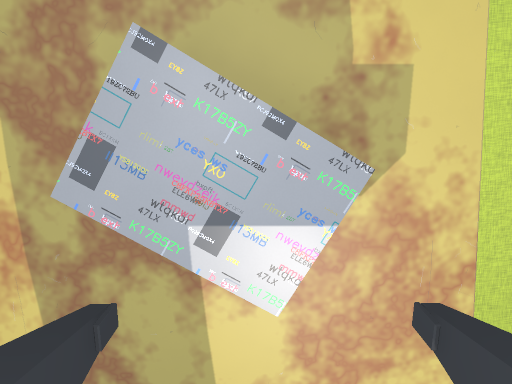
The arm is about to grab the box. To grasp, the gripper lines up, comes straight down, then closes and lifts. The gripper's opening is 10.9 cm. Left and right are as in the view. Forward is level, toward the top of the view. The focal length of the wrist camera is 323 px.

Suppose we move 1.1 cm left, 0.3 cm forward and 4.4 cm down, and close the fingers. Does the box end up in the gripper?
No.

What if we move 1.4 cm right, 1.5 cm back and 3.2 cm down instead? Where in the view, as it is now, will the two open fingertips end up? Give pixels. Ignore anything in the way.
(178, 303) and (406, 303)

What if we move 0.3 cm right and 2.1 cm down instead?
(144, 286) and (394, 285)

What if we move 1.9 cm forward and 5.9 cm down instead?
(160, 220) and (362, 220)

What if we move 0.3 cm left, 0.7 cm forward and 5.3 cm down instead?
(153, 245) and (360, 245)

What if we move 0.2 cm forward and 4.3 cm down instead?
(153, 261) and (371, 261)
